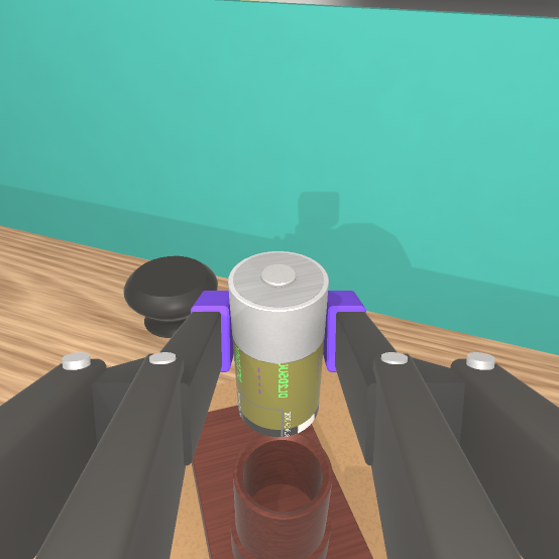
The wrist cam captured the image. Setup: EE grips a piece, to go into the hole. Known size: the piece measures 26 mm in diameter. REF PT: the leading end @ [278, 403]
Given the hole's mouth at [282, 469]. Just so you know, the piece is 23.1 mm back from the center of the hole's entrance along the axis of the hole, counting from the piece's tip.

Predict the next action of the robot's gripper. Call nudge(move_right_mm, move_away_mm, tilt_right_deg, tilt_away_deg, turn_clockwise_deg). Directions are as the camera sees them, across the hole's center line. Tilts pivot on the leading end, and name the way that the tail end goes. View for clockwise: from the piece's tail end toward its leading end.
nudge(2.3, -8.5, 1, 2, 0)
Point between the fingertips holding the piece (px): [278, 319]
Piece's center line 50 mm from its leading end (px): [278, 277]
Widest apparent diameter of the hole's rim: 80 px
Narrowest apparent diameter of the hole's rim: 72 px
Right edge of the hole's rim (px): [322, 471]
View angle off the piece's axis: 39°
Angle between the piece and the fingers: 65°
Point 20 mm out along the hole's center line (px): [284, 431]
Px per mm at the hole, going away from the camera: 2.7
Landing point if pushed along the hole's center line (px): [277, 447]
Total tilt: 2°
